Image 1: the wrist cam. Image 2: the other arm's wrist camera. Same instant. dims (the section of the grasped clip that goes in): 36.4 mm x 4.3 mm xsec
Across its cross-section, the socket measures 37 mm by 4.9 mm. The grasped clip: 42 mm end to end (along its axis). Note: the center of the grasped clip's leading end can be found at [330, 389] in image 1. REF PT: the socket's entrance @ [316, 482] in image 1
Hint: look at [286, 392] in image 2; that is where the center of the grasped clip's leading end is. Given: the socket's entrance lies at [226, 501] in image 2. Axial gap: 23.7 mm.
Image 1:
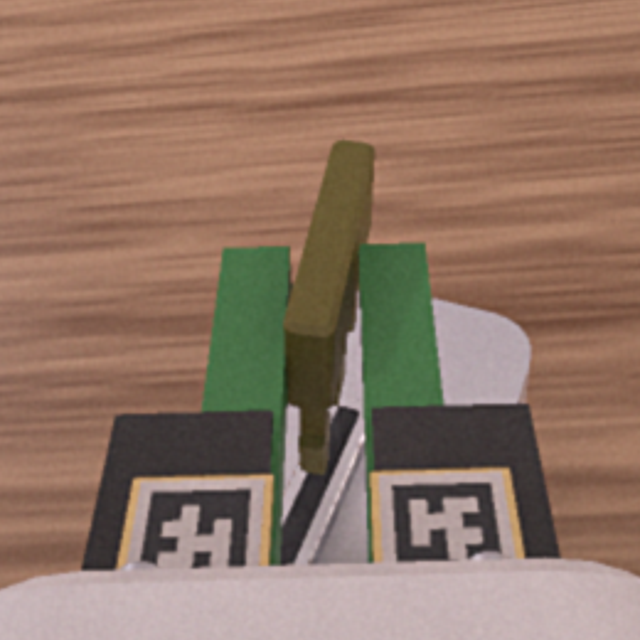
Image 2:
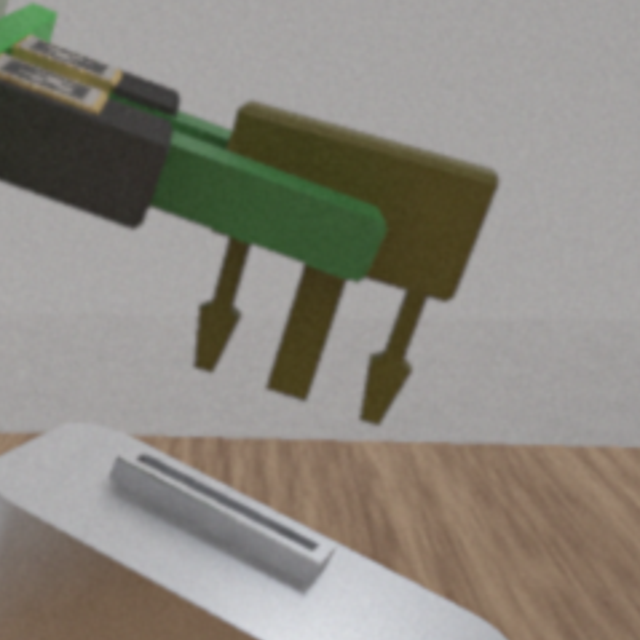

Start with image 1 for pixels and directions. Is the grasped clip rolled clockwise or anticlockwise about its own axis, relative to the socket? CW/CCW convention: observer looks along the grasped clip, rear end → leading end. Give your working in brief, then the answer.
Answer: Across its leading end, its midline runs from [318, 387] to [342, 390]
Matched to the socket, that would run from [318, 385] to [341, 392]
So it's rolled about 11° anticlockwise
Answer: Anticlockwise

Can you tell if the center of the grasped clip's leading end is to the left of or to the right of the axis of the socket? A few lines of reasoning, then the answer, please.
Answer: Leading end at [330, 389], socket at [316, 482]
Gap along the axis ≈ 23.7 mm
Pushed straight in, it lands at [333, 475]
Its miss has a component of 18.2 px to the right
Scale that way ≈ 5.33 px/mm
Offset = 18.2 / 5.33 = 3.4 mm
Answer: Right

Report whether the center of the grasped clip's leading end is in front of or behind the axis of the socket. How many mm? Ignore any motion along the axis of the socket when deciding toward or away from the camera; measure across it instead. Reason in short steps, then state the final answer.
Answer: Image 1: leading end at [330, 389], socket at [316, 482]
Image 2: leading end at [286, 392], socket at [226, 501]
Let g be the gap along the axis, d the offset away from image 1's camera, and s the offset to the right in image 1
s ≈ 3.4 mm
In image 1 it looks 15.1 mm out along the axis: 0.59 g + 0.8 d - 0.01 s = 15.1
In image 2 it looks 20.6 mm out along the axis: 0.92 g + 0.08 d - 0.38 s = 20.6
Solving: g = 23.7 mm, d = 1.5 mm
Answer: Behind, 1.5 mm

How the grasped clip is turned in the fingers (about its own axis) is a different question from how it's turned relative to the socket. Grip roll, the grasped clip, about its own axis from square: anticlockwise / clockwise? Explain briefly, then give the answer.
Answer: Across its leading end, its midline runs from [318, 387] to [342, 390]
Square in the fingers, that would run from [318, 389] to [342, 389]
So it's rolled about 11° clockwise
Answer: Clockwise

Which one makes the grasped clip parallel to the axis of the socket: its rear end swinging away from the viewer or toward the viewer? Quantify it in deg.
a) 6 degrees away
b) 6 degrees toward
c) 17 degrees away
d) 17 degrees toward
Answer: a

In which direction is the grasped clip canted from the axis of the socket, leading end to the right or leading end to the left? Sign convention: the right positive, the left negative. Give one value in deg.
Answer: -2
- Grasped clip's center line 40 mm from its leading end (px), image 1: [333, 231]
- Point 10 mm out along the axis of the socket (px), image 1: [314, 447]
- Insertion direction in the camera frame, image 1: [0.02, 0.85, 0.53]
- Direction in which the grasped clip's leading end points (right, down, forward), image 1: [-0.03, 0.79, 0.61]
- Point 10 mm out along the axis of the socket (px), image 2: [247, 452]
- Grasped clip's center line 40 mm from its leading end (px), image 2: [366, 148]
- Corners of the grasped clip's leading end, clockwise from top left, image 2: [197, 359], [381, 417], [379, 426], [192, 367]
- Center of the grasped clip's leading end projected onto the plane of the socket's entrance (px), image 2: [234, 511]
